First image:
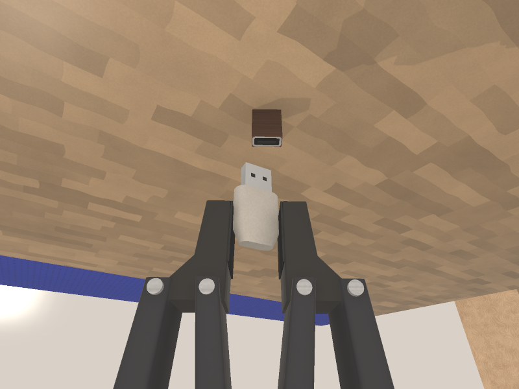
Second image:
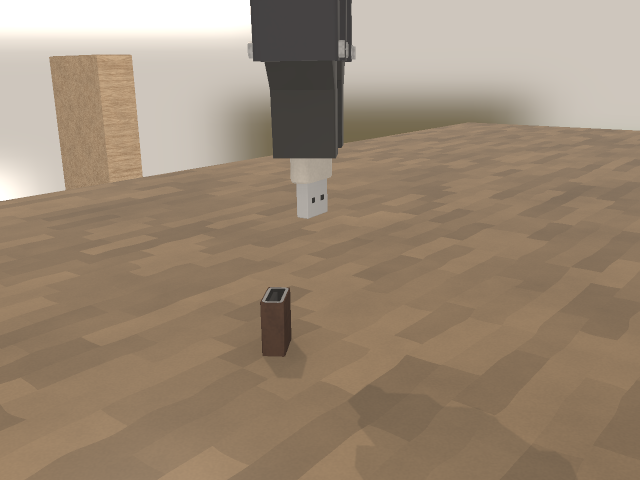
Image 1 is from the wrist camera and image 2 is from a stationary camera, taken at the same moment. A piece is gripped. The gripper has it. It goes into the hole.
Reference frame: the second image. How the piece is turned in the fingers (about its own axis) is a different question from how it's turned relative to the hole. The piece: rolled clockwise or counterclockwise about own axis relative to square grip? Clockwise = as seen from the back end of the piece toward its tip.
clockwise
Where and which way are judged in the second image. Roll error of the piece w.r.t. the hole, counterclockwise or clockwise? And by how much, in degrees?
clockwise, 27°
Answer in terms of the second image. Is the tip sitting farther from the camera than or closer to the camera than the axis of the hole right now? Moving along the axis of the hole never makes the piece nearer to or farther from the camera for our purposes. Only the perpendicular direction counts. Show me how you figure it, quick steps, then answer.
The second image: tip at (312, 214), hole at (275, 294)
The first image: tip at (256, 168), hole at (266, 141)
Let g be the gap along the axis, d the offset away from the second image's camera, and s the offset to the right in the second image
s ≈ 13.3 mm
In the second image it looks 26.4 mm out along the axis: 0.94 g + 0.35 d - 0.01 s = 26.4
In the first image it looks -4.6 mm across the axis (right is positive): -0.99 d - 0.1 s = -4.6
Solving: g = 27.0 mm, d = 3.3 mm
So: farther
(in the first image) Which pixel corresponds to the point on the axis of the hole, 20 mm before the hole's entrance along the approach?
(267, 173)
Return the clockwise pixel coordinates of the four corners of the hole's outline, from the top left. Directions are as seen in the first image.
(254, 137), (279, 138), (279, 145), (254, 144)
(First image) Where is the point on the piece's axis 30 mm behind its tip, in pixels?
(256, 234)
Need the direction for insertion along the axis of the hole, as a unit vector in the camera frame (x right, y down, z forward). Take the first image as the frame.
[0.00, -0.84, 0.54]
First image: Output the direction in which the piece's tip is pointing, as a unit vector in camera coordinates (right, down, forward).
[0.00, -0.84, 0.54]
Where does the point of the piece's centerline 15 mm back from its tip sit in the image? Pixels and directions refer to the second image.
(311, 170)
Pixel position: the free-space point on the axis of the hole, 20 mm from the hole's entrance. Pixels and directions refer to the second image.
(273, 238)
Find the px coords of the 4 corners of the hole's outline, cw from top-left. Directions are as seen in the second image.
(271, 288), (285, 288), (279, 301), (264, 301)
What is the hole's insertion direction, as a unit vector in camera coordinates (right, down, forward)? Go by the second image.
[0.01, 0.96, 0.27]
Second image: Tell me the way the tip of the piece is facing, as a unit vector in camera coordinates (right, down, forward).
[0.02, 0.96, 0.27]
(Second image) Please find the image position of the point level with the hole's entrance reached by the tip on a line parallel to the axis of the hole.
(313, 290)
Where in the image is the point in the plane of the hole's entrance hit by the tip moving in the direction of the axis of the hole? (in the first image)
(256, 122)
